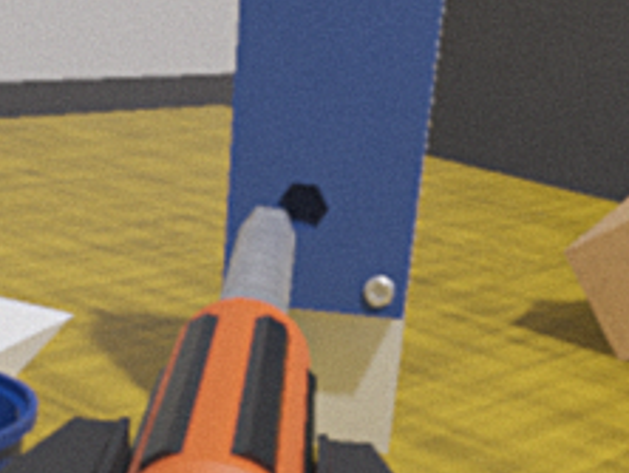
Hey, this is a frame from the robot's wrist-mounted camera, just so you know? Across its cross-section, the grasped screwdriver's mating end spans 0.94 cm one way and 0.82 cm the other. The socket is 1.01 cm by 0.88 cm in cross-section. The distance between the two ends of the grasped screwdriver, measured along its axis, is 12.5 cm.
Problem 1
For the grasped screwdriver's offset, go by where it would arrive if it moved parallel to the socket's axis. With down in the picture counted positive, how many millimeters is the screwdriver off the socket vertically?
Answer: -2 mm

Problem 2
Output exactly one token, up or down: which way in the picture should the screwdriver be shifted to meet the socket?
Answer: down

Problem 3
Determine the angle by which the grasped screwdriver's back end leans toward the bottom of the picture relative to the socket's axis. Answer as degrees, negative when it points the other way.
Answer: 0

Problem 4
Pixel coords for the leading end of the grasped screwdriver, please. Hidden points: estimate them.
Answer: (268, 232)

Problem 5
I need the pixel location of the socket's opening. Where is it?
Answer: (302, 207)

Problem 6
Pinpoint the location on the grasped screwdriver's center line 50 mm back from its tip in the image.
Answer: (251, 314)

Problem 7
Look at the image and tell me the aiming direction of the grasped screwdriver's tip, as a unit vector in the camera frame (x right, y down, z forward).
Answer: [0.00, -0.44, 0.90]

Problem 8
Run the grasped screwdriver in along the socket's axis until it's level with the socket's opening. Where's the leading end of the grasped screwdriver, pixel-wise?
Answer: (282, 198)

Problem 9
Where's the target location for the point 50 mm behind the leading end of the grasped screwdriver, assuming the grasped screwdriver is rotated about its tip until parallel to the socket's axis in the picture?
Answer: (232, 317)

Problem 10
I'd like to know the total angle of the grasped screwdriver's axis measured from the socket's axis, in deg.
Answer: 3°
